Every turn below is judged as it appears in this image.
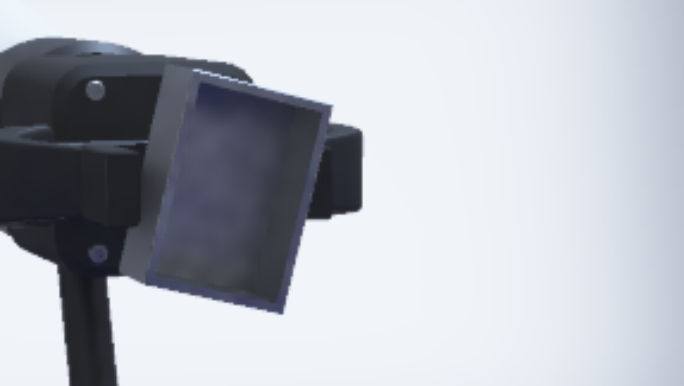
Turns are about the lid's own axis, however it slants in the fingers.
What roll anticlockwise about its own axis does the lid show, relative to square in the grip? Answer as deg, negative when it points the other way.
-14
